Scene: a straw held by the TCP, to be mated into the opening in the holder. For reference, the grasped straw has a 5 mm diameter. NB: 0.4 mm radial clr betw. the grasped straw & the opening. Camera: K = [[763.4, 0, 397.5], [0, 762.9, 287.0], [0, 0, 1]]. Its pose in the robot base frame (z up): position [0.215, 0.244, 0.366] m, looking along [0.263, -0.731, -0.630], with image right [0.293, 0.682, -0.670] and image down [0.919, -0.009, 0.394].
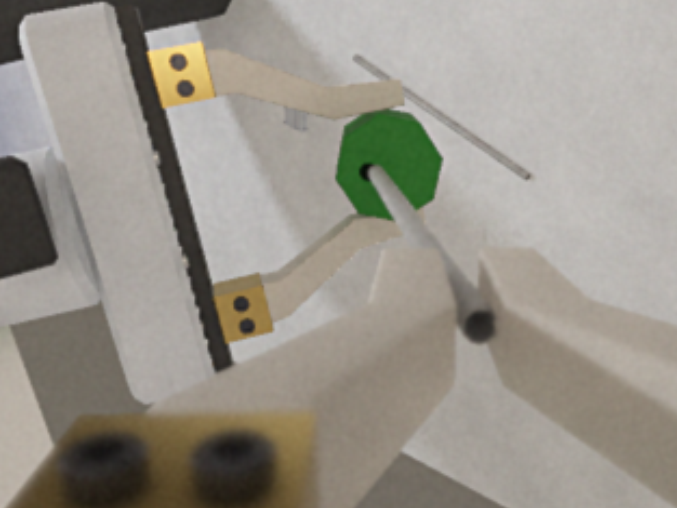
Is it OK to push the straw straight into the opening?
No. Swing the straw's tail end 3° to the left, pivoting on its tip. Shift the straw 2.6 mm to the left. Then guide it straight in.
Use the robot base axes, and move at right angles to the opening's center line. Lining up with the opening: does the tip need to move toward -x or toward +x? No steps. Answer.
-x
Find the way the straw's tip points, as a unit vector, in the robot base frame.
[-0.04, -0.77, -0.63]
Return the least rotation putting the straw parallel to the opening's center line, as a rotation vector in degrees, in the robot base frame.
[3, 0, 0]
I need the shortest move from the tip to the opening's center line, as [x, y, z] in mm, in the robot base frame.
[-1.1, -1.6, 1.8]
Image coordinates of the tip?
(376, 173)
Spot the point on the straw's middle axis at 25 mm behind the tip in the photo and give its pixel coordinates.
(384, 184)
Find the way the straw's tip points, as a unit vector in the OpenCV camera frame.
[-0.12, -0.28, 0.95]
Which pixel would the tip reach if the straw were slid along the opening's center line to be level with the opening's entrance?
(376, 173)
